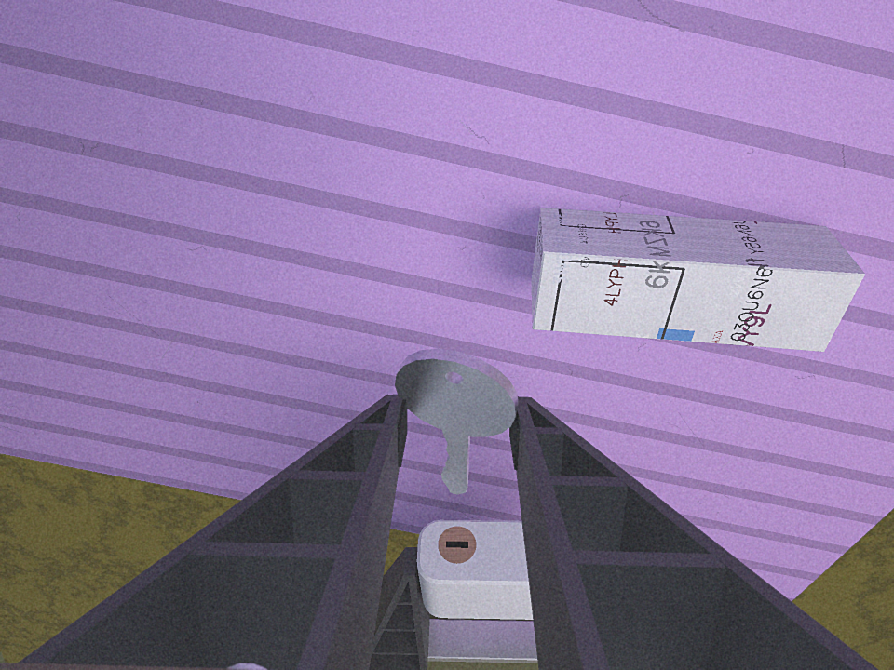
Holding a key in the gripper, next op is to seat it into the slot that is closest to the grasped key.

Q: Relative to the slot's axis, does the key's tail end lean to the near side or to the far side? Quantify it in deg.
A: 2 degrees to the near side
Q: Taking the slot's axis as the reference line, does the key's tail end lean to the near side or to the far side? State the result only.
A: Near side
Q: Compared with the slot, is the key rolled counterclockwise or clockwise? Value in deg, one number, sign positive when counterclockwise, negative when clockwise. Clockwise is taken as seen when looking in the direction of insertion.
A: -15
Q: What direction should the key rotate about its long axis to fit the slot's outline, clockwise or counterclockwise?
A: Counterclockwise
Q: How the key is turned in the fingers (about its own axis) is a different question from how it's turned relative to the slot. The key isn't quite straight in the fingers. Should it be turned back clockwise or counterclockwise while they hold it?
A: It should be turned back counterclockwise, 15 degrees.
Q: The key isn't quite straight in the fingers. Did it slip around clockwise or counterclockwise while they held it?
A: It slipped around clockwise, 15 degrees.
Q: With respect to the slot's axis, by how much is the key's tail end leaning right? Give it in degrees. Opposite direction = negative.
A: +1
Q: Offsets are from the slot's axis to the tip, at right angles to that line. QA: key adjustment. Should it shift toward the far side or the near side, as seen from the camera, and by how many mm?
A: Far side, 3.8 mm
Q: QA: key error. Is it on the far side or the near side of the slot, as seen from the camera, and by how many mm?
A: Near side, 3.8 mm
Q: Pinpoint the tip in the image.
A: (454, 490)
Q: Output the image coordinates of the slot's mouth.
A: (457, 544)
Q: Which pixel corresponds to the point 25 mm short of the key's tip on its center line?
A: (455, 445)
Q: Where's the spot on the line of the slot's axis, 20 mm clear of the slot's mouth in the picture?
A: (456, 518)
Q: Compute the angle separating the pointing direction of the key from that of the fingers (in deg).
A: 60
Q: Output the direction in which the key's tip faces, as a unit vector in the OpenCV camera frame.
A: [0.00, 0.65, 0.76]
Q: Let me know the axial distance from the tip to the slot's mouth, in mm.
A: 45.3
